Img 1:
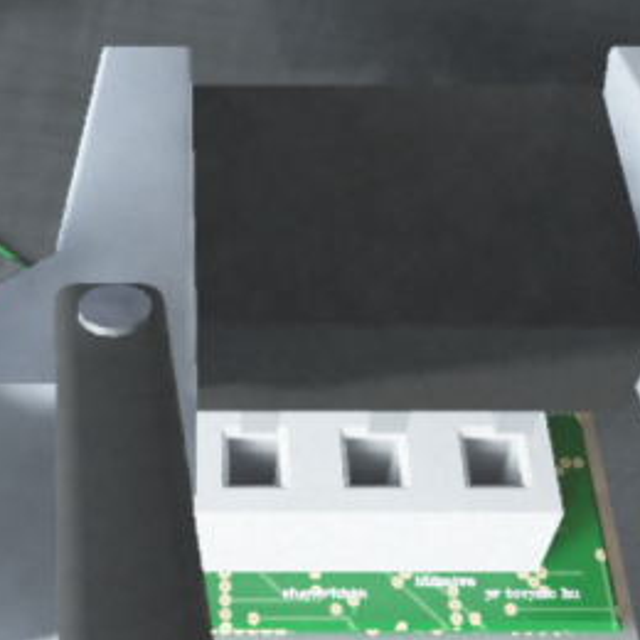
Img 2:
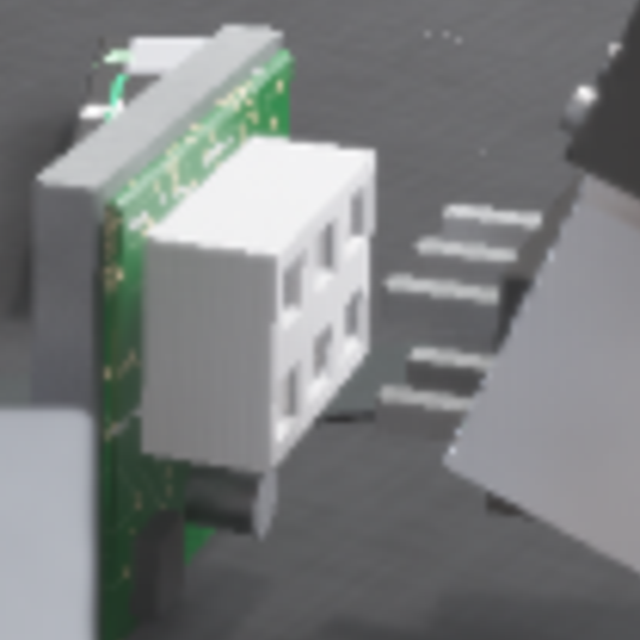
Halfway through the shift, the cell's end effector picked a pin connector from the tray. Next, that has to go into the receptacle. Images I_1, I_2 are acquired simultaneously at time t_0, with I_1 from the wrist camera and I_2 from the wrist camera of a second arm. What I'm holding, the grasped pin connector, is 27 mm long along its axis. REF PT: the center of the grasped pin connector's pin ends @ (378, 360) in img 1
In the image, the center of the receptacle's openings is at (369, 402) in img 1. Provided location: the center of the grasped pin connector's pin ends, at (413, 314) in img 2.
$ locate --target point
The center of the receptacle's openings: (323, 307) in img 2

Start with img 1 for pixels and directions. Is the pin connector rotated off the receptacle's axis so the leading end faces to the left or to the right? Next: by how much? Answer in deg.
0°

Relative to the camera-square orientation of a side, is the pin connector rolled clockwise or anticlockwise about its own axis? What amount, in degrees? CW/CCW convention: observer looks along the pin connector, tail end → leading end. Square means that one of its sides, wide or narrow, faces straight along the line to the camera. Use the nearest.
anticlockwise, 15°

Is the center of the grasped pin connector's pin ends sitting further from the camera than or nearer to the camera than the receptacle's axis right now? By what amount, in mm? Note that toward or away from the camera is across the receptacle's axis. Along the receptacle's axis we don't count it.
nearer, 0.6 mm

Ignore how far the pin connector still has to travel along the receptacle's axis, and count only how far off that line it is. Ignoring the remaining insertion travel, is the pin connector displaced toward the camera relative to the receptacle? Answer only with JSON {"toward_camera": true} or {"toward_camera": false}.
{"toward_camera": true}

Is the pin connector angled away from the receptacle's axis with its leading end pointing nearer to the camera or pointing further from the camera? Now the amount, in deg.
0°
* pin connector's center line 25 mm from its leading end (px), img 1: (408, 211)
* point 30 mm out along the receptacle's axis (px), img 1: (402, 237)
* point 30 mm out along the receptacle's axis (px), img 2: (603, 347)
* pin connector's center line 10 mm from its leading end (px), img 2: (506, 327)
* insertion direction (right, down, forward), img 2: [-0.94, -0.14, 0.31]
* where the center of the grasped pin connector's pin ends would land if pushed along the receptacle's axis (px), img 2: (324, 301)
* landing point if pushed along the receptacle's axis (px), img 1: (368, 408)
